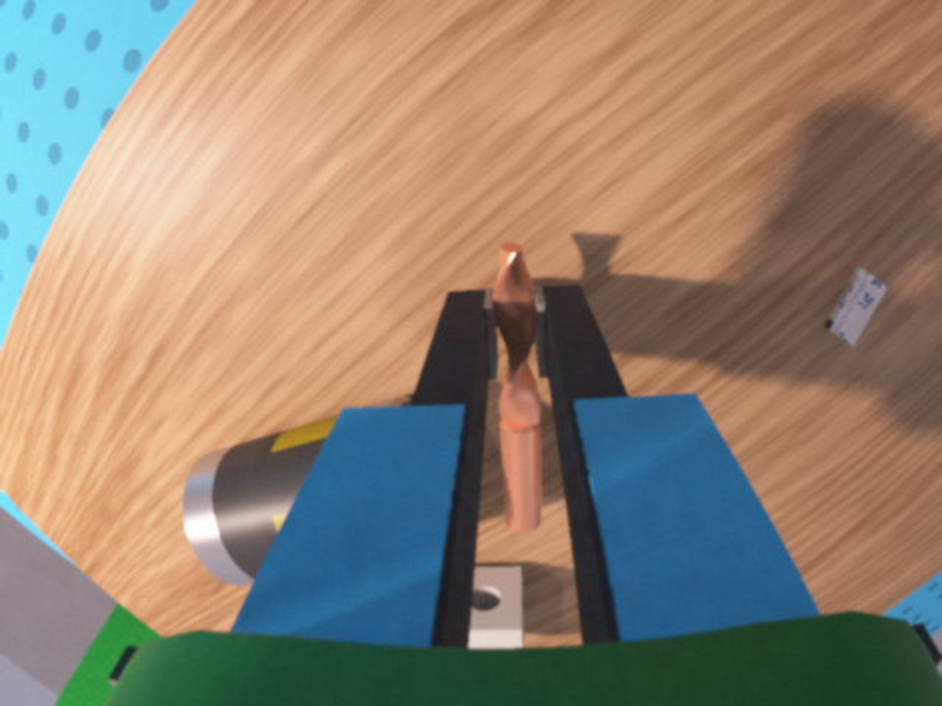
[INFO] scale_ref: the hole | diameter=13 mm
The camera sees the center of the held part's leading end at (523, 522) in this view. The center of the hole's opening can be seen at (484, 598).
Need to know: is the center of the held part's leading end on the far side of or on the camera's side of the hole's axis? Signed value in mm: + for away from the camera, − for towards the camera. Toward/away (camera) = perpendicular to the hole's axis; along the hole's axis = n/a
-2.0
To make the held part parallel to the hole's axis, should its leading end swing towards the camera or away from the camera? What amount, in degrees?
0.5 deg towards
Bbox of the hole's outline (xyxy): [468, 586, 501, 611]
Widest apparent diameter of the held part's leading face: 29 px
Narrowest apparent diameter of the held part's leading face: 19 px
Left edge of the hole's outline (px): (468, 599)
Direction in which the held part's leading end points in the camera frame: [0.08, 0.91, 0.41]
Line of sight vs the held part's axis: 46.8 deg
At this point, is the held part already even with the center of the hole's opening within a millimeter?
No
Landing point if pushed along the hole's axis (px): (525, 599)
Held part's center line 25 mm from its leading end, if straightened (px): (522, 464)
